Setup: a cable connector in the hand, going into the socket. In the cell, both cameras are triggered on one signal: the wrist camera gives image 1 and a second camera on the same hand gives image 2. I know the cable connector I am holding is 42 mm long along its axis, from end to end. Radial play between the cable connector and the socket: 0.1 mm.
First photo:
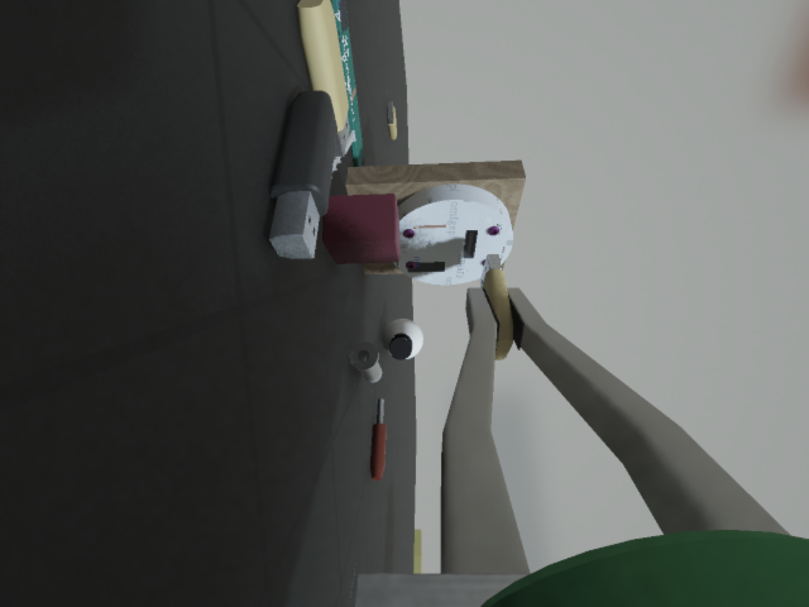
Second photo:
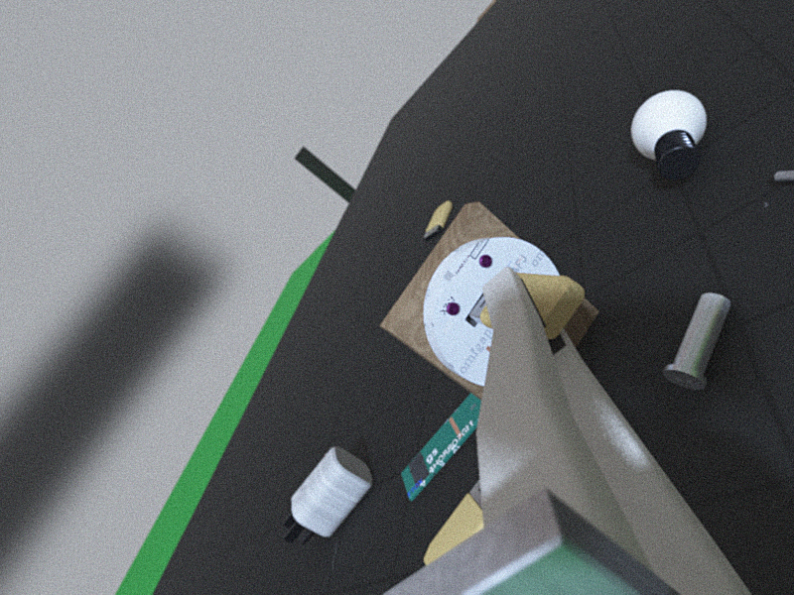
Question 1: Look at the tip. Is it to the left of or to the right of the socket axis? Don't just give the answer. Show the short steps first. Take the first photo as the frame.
Tip at [489, 268], socket at [470, 244]
Gap along the axis ≈ 15.5 mm
Pushed straight in, it lands at [485, 243]
Its miss has a component of 15.2 px to the right
Scale that way ≈ 2.12 px/mm
Offset = 15.2 / 2.12 = 7.2 mm
So: right
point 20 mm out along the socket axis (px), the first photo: [474, 277]
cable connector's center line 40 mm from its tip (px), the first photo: [500, 346]
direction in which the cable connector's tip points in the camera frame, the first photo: [0.01, -0.83, 0.56]
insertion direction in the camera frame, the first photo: [0.01, -0.83, 0.56]
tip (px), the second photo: [489, 297]
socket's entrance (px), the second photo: [483, 303]
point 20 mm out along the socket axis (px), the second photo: [511, 308]
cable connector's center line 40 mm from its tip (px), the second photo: [559, 310]
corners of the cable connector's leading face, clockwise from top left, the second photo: [500, 271], [510, 281], [478, 324], [468, 314]
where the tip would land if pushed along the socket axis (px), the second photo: [469, 294]
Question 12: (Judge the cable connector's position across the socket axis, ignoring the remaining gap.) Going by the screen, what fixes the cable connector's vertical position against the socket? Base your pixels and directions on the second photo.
Bring it lower
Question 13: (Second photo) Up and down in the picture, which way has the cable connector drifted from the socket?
Up
